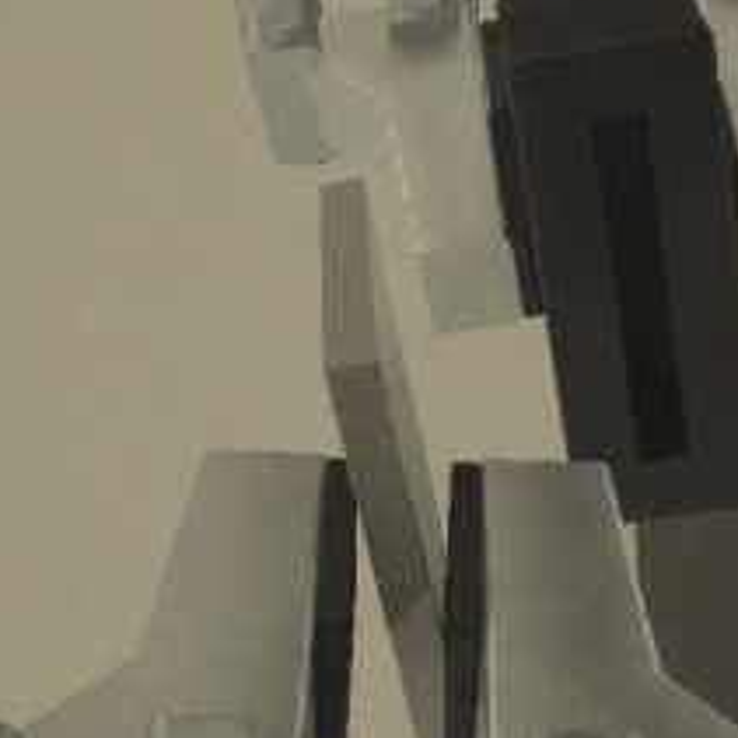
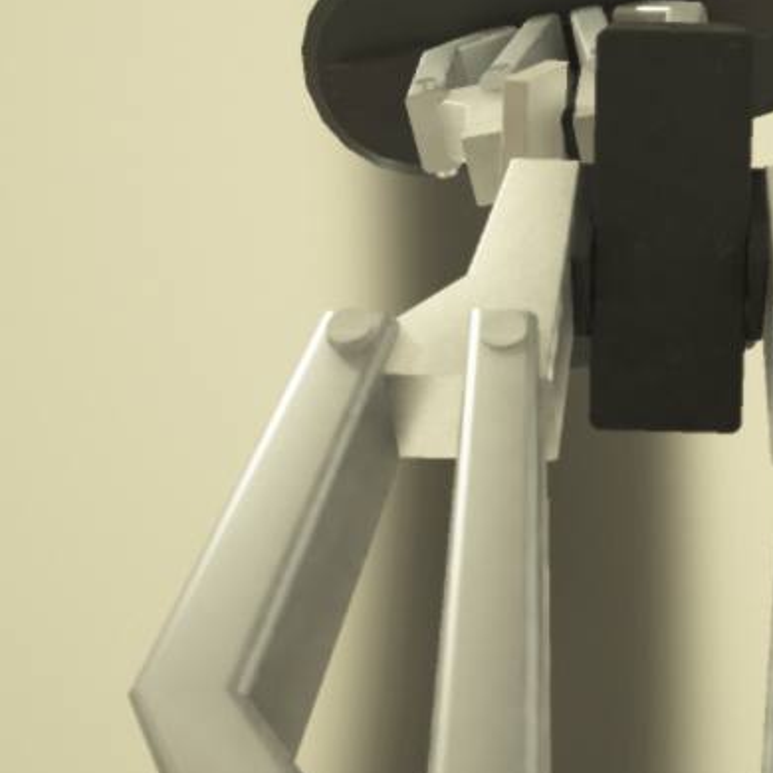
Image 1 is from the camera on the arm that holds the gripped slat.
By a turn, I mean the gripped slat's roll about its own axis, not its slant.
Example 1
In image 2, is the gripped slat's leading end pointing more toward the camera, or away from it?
Toward
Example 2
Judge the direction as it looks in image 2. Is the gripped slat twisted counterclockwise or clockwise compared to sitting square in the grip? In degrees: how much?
Clockwise, 13.3°
